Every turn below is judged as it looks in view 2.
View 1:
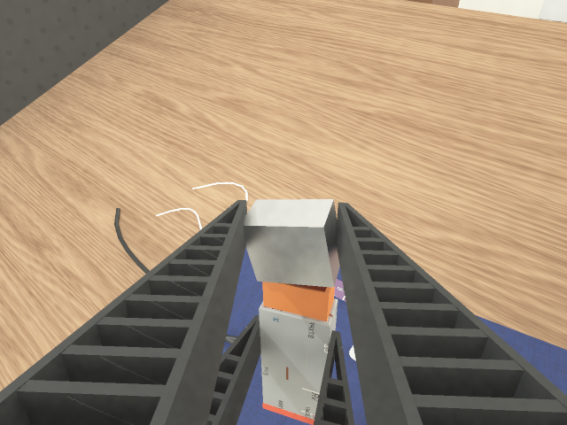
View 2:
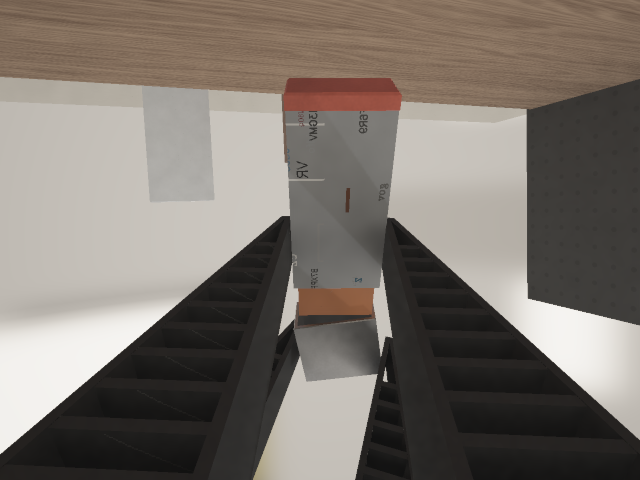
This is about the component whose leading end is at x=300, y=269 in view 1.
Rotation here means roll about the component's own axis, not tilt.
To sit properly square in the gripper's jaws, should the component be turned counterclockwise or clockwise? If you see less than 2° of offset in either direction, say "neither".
Clockwise
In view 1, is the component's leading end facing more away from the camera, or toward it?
Away
